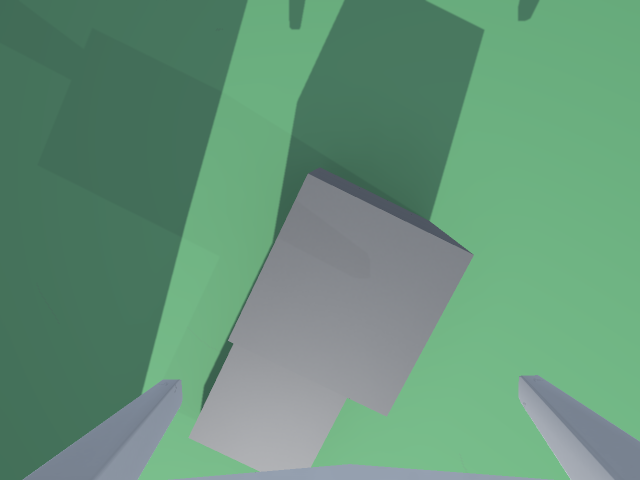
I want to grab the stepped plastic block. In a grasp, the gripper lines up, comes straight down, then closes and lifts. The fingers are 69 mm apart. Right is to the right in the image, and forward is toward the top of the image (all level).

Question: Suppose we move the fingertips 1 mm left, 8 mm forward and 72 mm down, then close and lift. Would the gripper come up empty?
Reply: No.

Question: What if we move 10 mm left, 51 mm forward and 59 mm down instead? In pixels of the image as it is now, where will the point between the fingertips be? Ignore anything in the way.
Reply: [314, 142]

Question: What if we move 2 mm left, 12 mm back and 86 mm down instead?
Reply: [341, 324]

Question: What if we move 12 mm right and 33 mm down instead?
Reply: [394, 337]

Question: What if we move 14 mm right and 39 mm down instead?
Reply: [399, 331]

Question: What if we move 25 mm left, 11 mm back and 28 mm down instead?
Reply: [251, 384]

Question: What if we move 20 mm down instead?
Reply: [347, 354]
